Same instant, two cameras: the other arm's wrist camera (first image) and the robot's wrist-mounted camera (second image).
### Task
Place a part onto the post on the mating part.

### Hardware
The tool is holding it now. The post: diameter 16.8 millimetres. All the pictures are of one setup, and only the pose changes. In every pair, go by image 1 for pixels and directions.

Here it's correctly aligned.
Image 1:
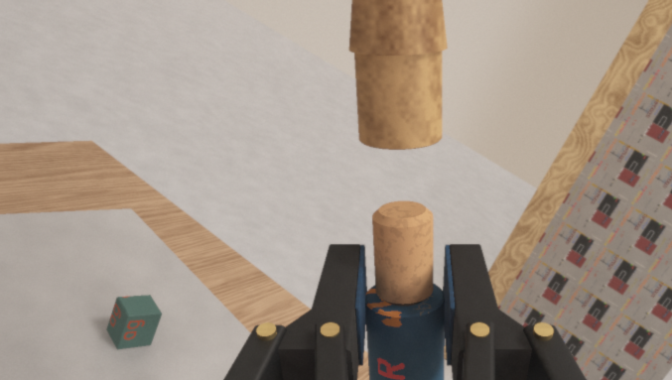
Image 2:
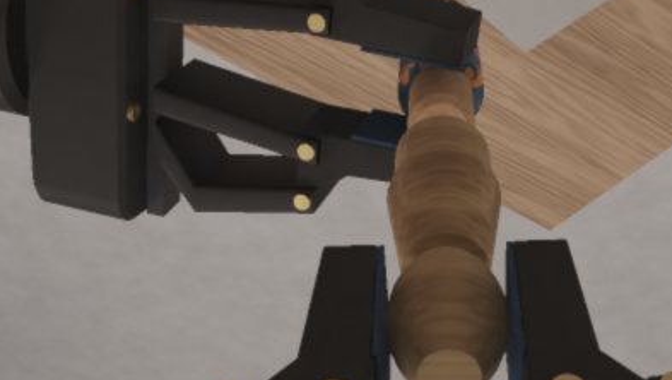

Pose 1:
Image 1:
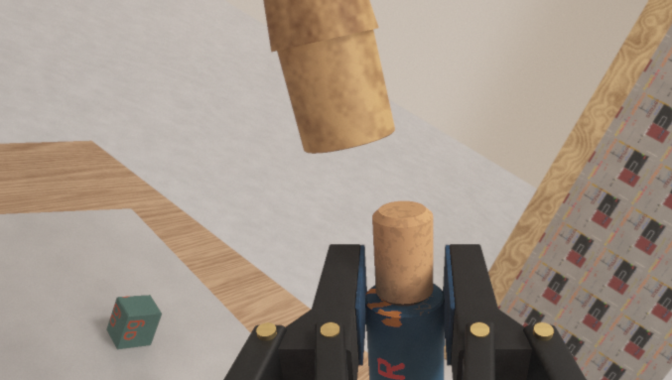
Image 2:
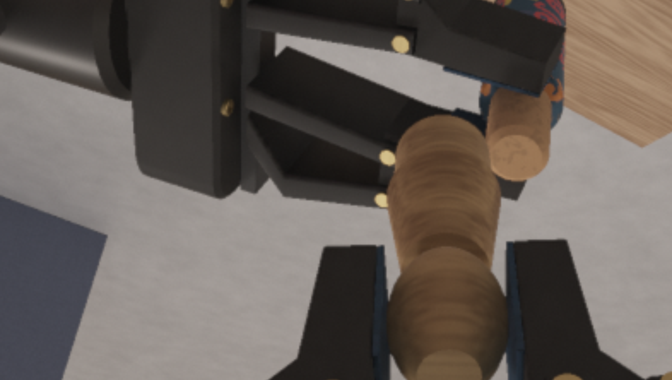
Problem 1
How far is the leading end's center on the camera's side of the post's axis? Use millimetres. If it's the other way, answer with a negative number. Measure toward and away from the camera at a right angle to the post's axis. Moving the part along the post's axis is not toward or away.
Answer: 17.4

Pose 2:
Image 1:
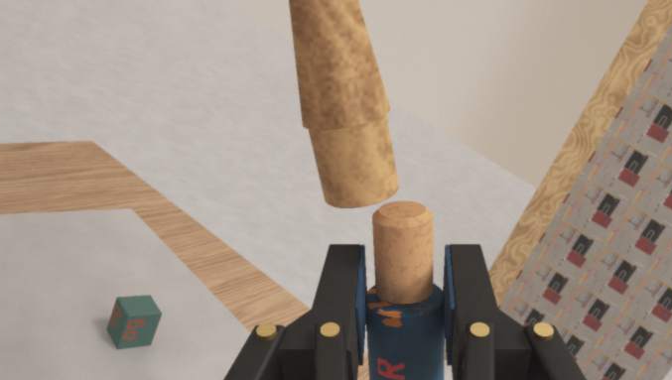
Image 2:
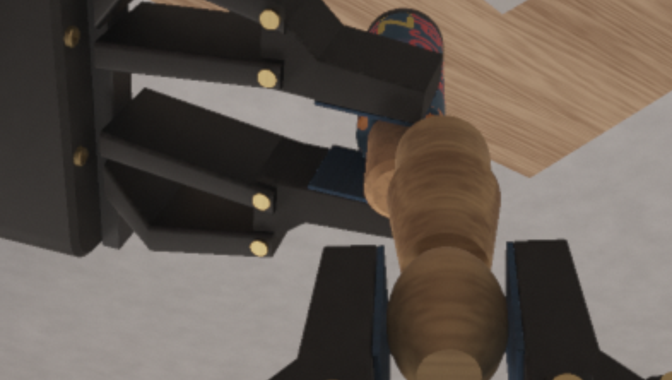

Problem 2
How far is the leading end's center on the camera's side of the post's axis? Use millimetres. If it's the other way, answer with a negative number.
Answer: -9.2
